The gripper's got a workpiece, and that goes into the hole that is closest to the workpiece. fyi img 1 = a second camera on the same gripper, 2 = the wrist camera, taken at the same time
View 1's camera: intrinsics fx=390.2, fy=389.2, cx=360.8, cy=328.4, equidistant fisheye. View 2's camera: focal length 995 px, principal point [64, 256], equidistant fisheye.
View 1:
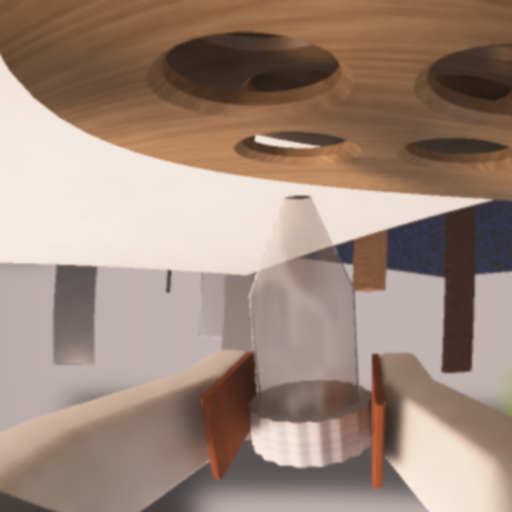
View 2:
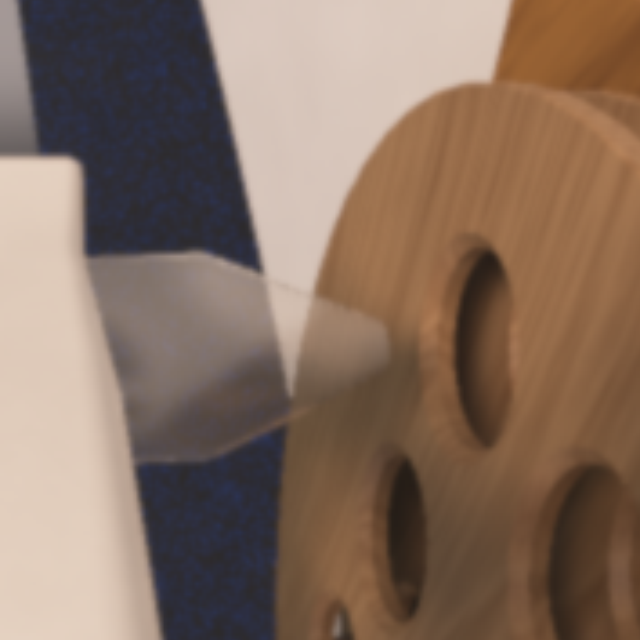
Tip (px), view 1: [297, 197]
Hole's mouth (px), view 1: [297, 150]
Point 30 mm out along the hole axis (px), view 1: [292, 270]
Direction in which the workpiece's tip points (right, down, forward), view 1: [-0.04, -0.98, -0.18]
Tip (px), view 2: [380, 345]
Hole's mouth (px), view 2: [464, 349]
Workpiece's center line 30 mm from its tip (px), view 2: [156, 358]
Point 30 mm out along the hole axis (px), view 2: [250, 349]
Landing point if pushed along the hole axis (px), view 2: [460, 345]
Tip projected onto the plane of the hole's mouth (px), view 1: [299, 152]

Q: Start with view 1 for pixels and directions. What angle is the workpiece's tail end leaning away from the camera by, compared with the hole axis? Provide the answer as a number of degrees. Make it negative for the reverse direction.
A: -1.0

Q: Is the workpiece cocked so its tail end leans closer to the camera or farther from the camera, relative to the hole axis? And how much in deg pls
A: Closer, 1.0 deg

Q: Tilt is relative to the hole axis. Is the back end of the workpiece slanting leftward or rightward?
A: It slants rightward.

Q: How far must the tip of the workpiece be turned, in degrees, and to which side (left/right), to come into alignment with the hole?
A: 4.1 degrees, right

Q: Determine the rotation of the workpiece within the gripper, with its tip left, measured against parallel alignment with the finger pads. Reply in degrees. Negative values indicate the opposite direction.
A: 2.9

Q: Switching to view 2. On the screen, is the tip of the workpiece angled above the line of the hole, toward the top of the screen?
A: Yes
